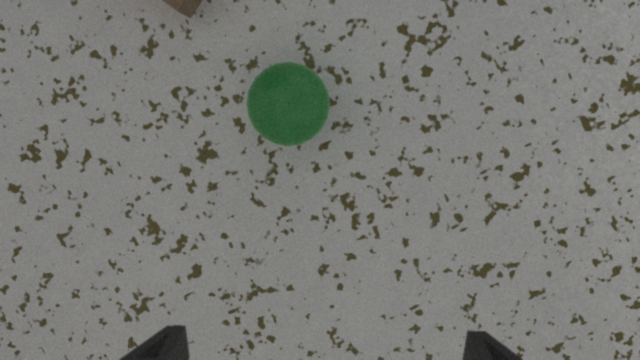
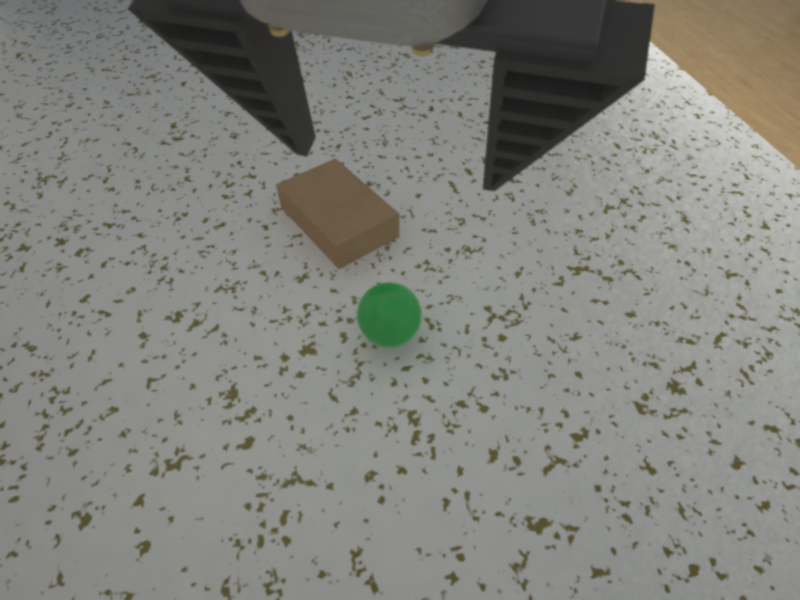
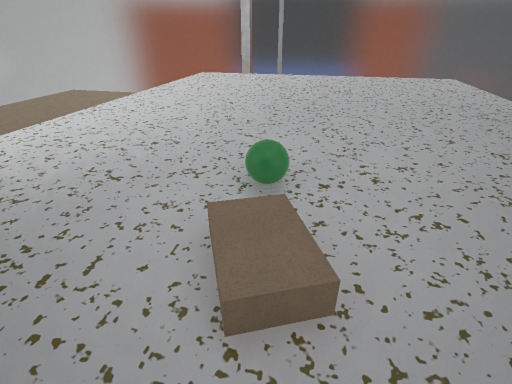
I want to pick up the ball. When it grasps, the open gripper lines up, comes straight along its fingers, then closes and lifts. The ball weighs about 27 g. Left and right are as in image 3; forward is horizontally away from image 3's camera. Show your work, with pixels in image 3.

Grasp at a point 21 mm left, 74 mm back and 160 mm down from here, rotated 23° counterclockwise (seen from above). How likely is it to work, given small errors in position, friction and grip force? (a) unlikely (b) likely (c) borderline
Open fingertips: [232, 164] and [298, 173]
Their height above the table: 24 mm
Way in: clear.
The fingers overlap it by 18 mm from their tips.
They meet a corner or a slope.
That's too steep for friction to hold.
Answer: a
